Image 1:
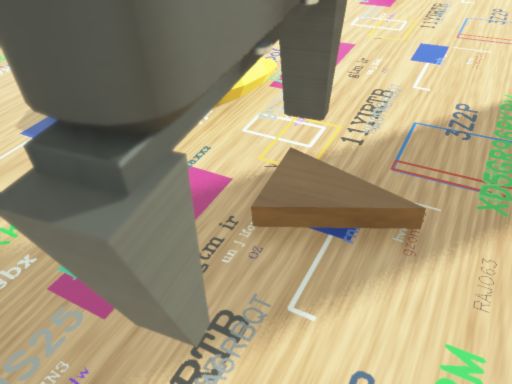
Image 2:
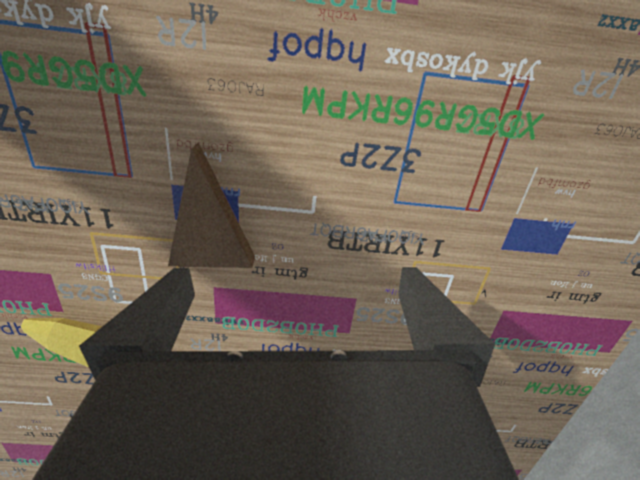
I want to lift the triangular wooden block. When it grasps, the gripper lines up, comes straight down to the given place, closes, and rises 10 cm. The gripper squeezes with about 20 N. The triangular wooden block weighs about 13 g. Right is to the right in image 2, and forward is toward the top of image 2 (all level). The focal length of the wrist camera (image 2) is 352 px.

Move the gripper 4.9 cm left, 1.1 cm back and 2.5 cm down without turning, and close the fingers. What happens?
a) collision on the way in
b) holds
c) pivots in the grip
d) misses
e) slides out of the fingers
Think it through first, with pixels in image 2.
Open fingertips: (121, 270) and (300, 270)
Their height above the table: 2.2 cm
Way in: clear.
Between the pads: nothing. They close 1.0 cm short of it.
Answer: d

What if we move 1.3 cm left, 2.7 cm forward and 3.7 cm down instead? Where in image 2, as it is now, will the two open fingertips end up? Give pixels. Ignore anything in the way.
(180, 198) and (368, 198)

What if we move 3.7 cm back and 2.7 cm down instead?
(217, 303) and (383, 303)
